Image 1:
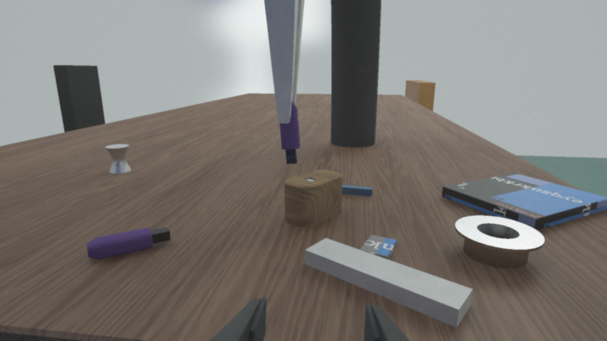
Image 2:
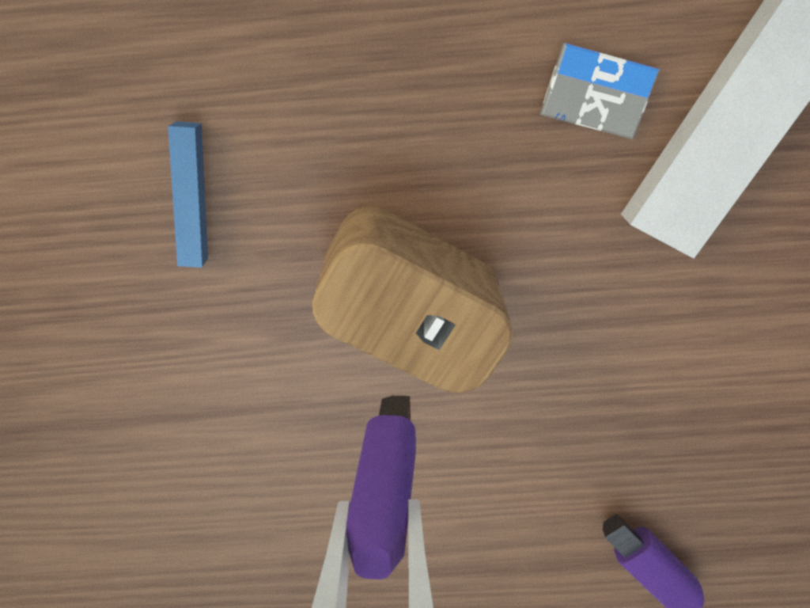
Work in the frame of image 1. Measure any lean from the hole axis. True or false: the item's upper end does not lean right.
true
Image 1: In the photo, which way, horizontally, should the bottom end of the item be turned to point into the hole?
Left
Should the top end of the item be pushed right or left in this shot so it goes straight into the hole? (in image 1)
Right.
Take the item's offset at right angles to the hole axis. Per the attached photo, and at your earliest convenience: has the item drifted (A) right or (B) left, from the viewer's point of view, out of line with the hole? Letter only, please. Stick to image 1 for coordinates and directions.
B
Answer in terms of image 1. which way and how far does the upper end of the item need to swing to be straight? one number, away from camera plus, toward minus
-6.2°
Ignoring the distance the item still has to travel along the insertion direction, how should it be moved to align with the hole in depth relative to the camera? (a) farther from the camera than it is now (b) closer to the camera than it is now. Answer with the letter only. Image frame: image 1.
b
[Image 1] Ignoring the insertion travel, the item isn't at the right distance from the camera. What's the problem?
It's too far from the camera.
